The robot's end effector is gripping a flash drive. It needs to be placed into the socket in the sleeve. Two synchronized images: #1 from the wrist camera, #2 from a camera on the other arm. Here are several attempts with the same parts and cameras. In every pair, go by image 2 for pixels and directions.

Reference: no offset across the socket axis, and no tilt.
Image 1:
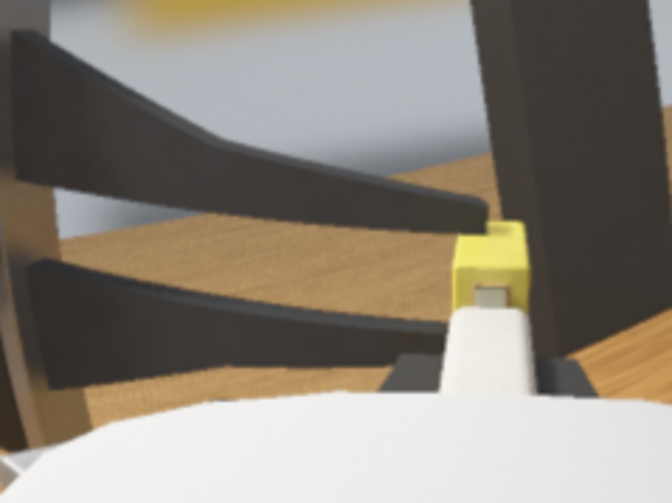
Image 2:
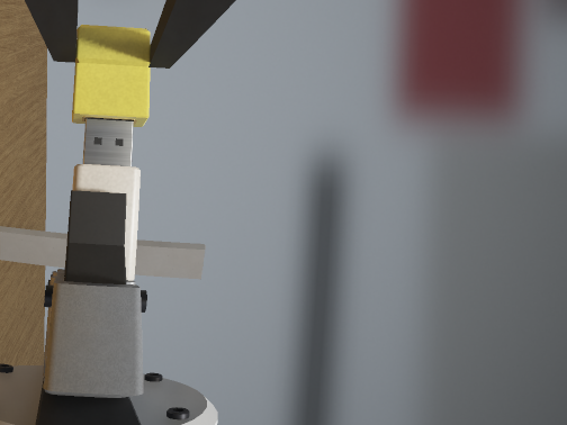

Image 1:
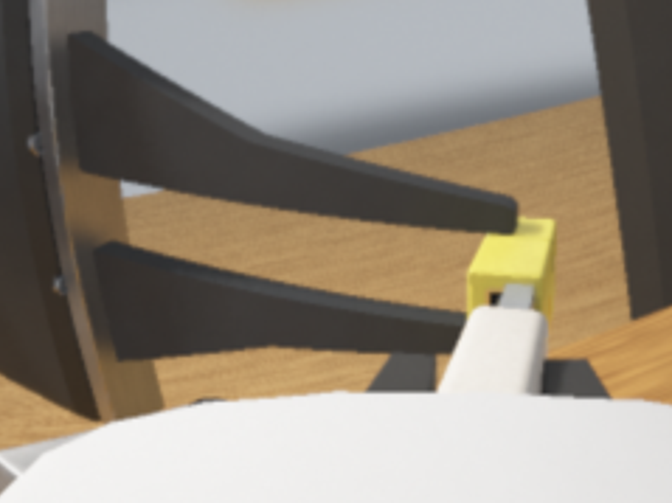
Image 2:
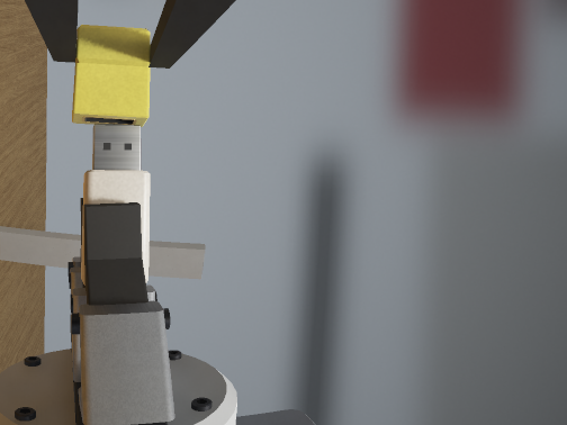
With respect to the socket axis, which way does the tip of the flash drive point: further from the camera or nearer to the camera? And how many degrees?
1° nearer

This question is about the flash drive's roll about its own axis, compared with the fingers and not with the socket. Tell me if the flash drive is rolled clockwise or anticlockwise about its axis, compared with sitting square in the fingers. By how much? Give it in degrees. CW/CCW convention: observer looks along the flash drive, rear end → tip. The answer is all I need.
0°

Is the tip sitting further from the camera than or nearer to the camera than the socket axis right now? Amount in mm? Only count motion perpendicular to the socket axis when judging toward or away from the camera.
2.5 mm further

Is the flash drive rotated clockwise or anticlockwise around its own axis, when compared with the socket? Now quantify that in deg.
1° clockwise
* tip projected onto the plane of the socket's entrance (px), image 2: [116, 123]

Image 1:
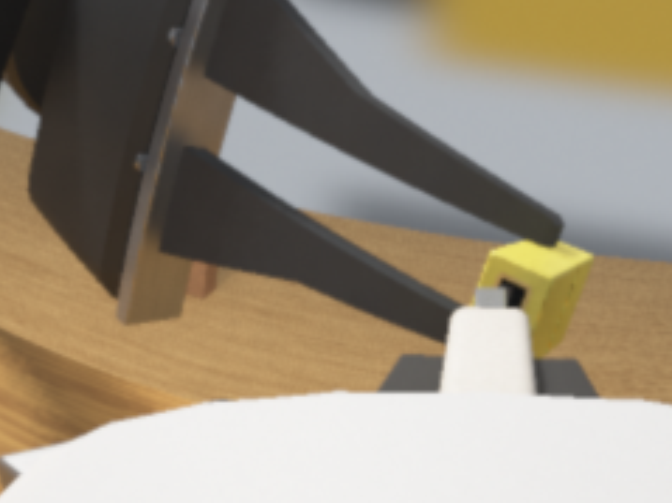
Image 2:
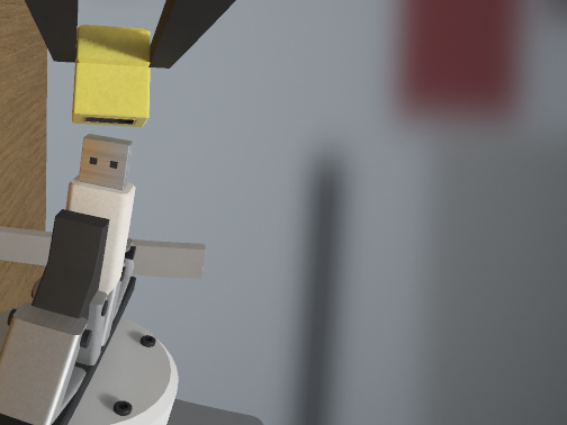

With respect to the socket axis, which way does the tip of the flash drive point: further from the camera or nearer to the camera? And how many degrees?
26° nearer

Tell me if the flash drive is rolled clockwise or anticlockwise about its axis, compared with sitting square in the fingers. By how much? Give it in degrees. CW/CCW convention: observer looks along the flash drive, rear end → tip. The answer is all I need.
0°

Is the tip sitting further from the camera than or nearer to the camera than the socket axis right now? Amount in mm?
0.0 mm

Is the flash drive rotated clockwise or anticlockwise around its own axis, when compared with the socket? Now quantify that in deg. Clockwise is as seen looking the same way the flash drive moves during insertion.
16° anticlockwise
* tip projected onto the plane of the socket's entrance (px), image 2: [109, 120]

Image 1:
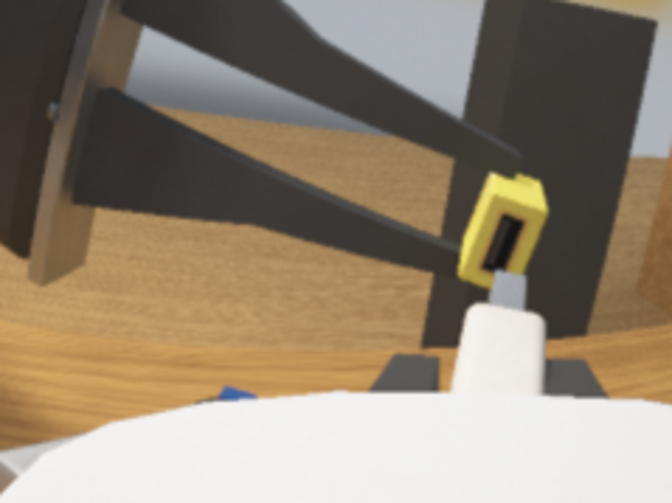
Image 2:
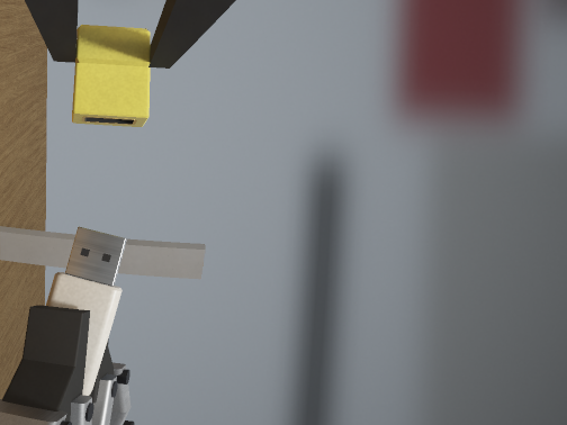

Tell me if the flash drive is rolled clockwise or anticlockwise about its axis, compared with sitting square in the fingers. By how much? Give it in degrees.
9° clockwise

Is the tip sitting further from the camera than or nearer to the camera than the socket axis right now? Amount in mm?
0.1 mm nearer

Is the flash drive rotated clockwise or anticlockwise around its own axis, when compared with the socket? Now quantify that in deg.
9° anticlockwise
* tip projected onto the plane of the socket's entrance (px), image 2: [109, 120]

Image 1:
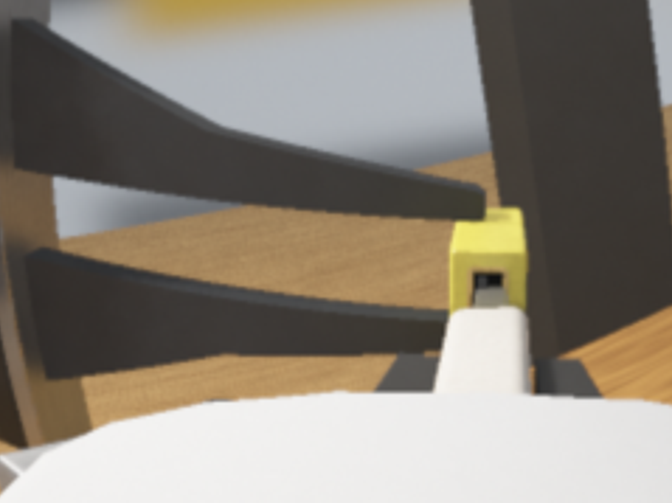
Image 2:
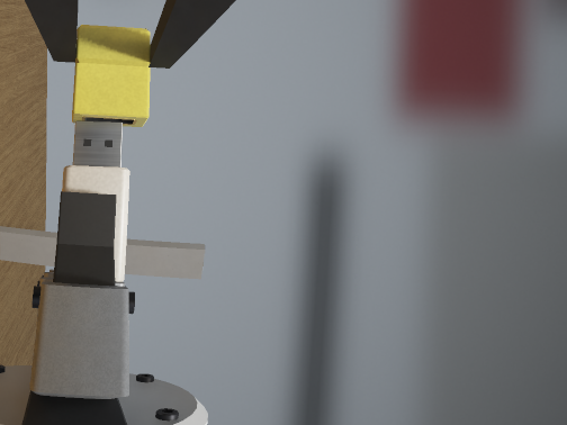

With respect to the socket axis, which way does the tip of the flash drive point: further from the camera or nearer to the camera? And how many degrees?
1° further

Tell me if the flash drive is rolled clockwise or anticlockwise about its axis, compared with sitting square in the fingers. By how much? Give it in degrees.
5° anticlockwise

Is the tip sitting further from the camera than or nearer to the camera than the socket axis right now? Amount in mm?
0.9 mm further

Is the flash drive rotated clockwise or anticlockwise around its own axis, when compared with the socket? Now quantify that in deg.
5° anticlockwise
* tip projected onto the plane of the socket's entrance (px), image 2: [99, 121]
